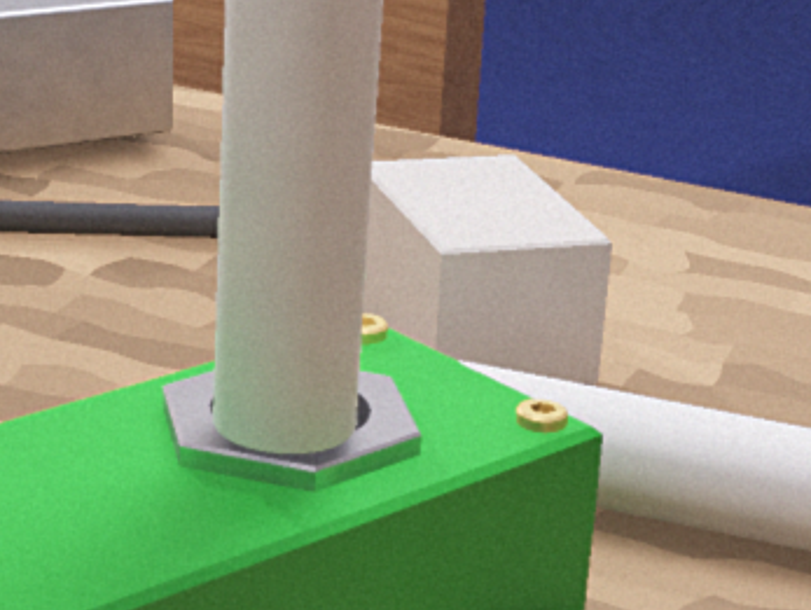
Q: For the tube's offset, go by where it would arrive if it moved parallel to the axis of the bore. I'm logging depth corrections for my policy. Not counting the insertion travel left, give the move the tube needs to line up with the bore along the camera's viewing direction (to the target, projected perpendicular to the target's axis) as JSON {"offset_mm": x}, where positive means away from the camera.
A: {"offset_mm": 7.3}

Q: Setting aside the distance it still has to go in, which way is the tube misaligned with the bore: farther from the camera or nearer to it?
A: Nearer

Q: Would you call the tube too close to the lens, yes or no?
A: Yes

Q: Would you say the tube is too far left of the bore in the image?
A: Yes

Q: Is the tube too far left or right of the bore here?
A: left
